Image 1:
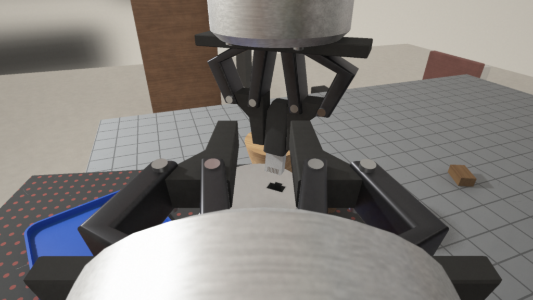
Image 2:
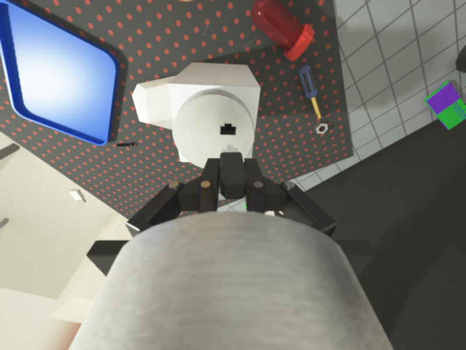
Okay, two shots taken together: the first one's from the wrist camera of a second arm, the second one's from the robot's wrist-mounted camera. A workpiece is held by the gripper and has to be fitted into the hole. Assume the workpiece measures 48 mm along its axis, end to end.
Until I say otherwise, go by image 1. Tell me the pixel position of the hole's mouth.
(276, 187)
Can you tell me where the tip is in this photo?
(274, 171)
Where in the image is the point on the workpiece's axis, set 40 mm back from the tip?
(280, 113)
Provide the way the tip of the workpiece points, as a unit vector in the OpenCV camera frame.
[-0.09, 0.90, 0.42]
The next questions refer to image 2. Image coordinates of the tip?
(229, 152)
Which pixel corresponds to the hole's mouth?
(228, 130)
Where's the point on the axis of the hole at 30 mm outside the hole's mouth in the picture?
(228, 150)
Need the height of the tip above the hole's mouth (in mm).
19.3 mm
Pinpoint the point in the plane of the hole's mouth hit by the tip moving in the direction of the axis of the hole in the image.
(229, 139)
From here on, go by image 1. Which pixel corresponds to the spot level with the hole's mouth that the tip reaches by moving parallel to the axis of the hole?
(273, 194)
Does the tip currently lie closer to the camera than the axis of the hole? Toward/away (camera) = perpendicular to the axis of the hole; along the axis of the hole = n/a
Yes
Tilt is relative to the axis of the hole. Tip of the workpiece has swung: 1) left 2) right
1
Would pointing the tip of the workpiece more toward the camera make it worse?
Yes
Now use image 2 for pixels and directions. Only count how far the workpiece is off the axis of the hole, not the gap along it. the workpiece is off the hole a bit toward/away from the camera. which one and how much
away, 7.7 mm
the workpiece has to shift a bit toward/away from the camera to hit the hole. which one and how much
toward, 7.7 mm
